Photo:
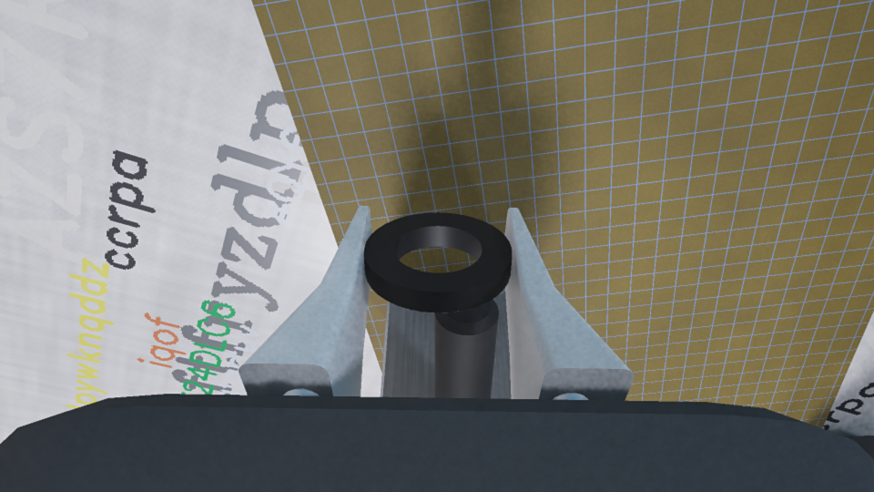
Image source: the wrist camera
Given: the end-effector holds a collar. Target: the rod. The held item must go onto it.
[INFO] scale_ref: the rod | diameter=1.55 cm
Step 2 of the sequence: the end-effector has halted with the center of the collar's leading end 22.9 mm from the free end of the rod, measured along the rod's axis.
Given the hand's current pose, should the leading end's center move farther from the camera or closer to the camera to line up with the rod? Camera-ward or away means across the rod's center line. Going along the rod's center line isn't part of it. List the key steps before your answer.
Leading end at [437, 269], rod at [466, 305]
Gap along the axis ≈ 22.9 mm
Pushed straight on, it lands at [437, 343]
Its miss has a component of 39.5 px closer to the camera
Scale that way ≈ 3.22 px/mm
Offset = 39.5 / 3.22 = 12.3 mm
Answer: farther

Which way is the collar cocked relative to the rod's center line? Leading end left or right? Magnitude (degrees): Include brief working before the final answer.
Leading end at [437, 269]
10 mm back along its center line: [438, 225]
If it were straight, that would be at [438, 230]
The difference has a component of 0.1 px left
At about 5.24 px/mm, that's 0.1 / 5.24 = 0.0 mm
Its tail end leans asin(0.0 / 10) = 0° that way
Answer: 0°

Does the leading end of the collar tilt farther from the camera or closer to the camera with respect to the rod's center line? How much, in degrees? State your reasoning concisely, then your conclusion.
Leading end at [437, 269]
10 mm back along its center line: [438, 225]
If it were straight, that would be at [438, 230]
The difference has a component of 5.0 px farther from the camera
At about 3.3 px/mm, that's 5.0 / 3.3 = 1.5 mm
Its tail end leans asin(1.5 / 10) = 9° that way, so its leading end points closer to the camera
Answer: closer, 9°

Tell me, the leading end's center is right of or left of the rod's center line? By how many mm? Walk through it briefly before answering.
Leading end at [437, 269], rod at [466, 305]
Gap along the axis ≈ 22.9 mm
Pushed straight on, it lands at [437, 343]
Its miss has a component of 28.3 px left
Scale that way ≈ 4.31 px/mm
Offset = 28.3 / 4.31 = 6.6 mm
Answer: left, 6.6 mm

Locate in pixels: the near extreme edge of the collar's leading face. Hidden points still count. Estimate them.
[434, 314]

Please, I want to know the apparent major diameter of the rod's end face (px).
48 px

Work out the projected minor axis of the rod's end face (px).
35 px

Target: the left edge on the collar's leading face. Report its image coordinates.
[365, 267]

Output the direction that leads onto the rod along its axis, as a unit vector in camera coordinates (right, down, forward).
[0.00, 0.76, 0.65]

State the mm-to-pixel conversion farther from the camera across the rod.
3.0

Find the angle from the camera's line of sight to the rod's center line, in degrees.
44°

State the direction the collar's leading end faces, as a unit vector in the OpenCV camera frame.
[-0.01, 0.85, 0.53]

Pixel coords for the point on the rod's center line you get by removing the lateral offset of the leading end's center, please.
[470, 231]

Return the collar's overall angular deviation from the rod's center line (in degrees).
9°
